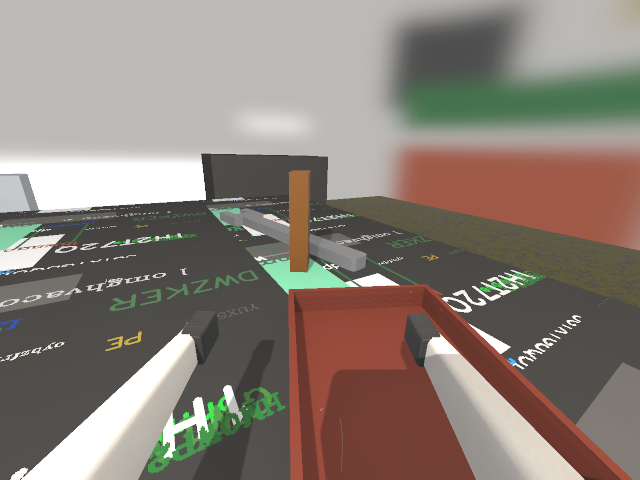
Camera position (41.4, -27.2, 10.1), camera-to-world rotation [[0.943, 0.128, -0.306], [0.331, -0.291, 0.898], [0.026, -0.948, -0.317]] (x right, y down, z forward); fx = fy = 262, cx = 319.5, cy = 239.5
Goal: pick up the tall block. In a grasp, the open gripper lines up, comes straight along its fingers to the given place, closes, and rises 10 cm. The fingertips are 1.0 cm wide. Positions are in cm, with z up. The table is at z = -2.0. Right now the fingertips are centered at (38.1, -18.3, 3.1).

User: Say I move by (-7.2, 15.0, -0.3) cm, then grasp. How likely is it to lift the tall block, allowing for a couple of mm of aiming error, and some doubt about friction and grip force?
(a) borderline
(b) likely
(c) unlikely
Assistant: b
